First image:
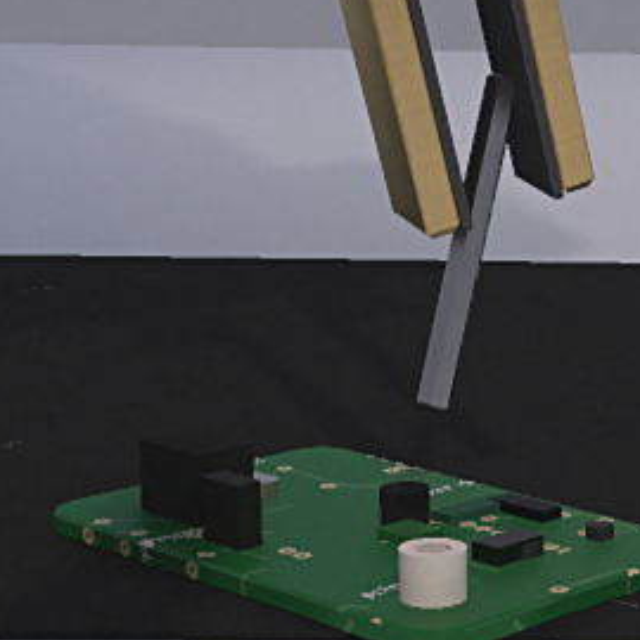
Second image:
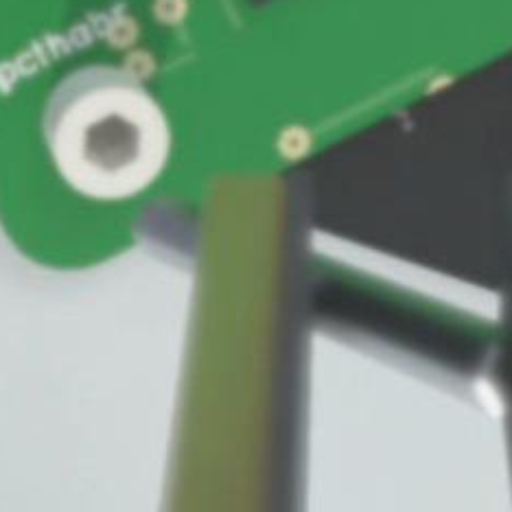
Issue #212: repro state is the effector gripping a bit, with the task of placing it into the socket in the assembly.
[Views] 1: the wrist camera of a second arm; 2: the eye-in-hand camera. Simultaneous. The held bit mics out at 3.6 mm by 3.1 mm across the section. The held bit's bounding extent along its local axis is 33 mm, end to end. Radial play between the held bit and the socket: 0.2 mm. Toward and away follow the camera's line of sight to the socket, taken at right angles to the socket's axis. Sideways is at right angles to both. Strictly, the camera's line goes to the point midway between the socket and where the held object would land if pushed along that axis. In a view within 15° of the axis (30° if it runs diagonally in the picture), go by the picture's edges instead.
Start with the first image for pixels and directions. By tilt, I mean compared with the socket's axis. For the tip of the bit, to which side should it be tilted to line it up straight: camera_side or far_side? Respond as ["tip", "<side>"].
["tip", "far_side"]

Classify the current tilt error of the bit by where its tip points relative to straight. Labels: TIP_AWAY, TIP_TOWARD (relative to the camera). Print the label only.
TIP_TOWARD

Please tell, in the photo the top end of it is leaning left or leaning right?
right

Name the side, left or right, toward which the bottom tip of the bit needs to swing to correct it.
right
